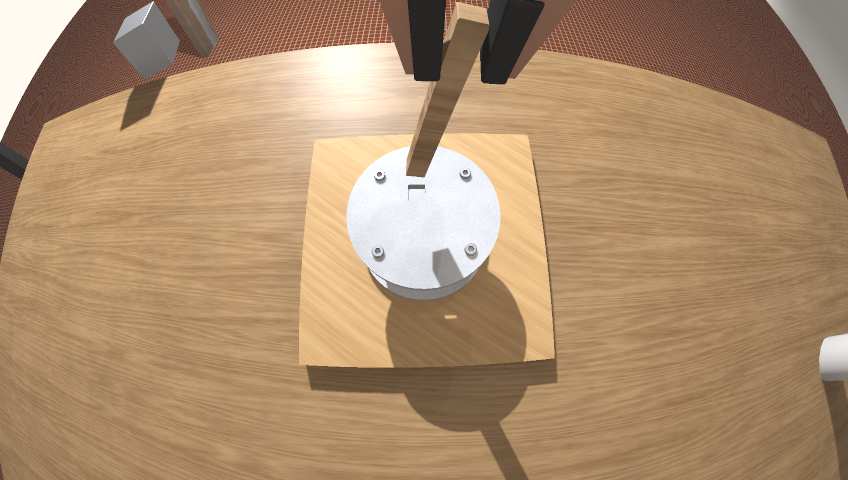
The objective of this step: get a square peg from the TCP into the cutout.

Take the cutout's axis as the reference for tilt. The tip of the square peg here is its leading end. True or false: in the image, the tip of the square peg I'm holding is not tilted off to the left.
False

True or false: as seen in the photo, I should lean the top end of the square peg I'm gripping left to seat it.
True

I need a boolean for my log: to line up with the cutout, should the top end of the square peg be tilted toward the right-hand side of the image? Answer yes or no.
no
